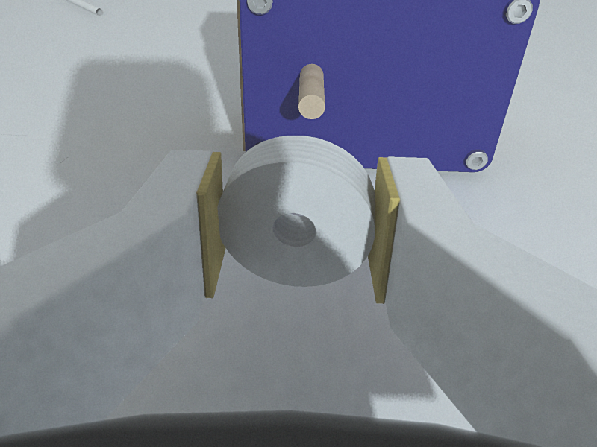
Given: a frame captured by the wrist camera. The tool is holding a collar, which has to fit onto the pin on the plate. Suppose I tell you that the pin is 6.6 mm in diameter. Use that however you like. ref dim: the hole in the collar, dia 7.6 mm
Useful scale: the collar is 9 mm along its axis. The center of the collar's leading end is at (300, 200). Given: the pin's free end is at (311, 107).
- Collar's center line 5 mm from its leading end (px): (297, 216)
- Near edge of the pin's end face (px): (312, 94)
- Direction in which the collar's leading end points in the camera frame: [0.13, -0.62, 0.77]
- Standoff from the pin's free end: 42 mm
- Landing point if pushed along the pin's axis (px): (303, 102)
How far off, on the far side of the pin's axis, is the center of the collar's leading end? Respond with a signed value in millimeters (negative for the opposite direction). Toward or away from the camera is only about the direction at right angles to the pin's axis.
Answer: -1
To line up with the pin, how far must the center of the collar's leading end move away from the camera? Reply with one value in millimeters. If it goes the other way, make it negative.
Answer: 1
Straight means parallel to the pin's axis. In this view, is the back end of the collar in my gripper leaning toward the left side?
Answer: Yes
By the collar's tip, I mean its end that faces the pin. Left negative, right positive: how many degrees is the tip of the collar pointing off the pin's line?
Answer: 6.1°
